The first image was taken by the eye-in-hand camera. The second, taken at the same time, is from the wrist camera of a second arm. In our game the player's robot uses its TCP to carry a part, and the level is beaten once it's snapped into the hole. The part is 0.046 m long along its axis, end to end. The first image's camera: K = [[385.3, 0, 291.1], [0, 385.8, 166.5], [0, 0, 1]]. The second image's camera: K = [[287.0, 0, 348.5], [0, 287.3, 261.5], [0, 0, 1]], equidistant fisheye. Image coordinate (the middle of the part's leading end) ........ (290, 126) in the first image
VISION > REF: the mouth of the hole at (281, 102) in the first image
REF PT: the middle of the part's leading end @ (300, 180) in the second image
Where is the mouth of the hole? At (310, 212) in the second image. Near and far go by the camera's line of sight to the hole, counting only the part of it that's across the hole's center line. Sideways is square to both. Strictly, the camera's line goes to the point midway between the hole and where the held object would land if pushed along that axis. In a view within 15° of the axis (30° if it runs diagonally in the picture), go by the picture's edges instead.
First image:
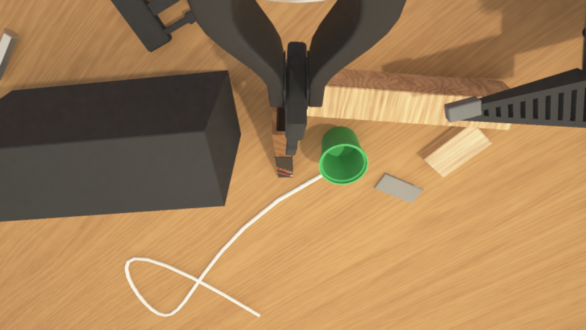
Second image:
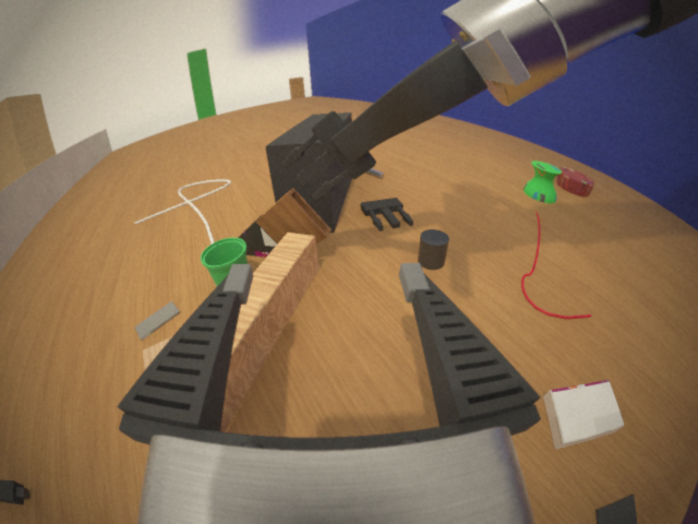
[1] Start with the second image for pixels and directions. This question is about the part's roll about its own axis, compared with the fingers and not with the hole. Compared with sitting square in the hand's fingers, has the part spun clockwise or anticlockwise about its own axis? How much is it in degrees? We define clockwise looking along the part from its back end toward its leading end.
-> 0 degrees
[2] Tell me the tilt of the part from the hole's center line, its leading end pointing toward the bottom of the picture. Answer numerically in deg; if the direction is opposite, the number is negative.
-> 0
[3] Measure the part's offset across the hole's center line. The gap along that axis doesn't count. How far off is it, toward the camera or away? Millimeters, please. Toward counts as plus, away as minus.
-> +8 mm
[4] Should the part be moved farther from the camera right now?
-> Yes
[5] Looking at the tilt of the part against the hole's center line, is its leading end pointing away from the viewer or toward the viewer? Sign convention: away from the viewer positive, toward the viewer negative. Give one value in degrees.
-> 4
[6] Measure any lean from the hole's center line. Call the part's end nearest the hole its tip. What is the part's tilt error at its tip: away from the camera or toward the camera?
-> The tip is off by 4° away from the camera.
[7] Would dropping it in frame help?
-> Yes
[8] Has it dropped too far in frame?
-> No
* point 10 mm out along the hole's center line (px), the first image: (281, 93)
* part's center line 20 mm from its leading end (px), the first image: (293, 109)
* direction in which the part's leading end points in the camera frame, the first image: [-0.06, 0.29, 0.95]
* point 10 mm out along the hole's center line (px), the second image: (320, 204)
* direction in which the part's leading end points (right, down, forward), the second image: [-0.72, 0.36, 0.59]
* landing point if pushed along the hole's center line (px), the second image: (285, 192)
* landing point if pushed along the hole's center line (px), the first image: (291, 137)
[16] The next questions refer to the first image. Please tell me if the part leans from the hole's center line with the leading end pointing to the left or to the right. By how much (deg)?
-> left, 4 degrees
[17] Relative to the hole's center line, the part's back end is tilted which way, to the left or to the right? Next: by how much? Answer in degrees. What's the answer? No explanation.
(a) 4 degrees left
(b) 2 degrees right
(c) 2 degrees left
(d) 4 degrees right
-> d
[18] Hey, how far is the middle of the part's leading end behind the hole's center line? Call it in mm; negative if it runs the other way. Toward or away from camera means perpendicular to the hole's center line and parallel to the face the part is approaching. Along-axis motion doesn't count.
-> -21
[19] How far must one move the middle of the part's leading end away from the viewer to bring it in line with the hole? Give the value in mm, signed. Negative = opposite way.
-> 21
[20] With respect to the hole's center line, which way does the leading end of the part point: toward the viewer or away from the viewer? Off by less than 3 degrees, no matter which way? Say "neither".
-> neither
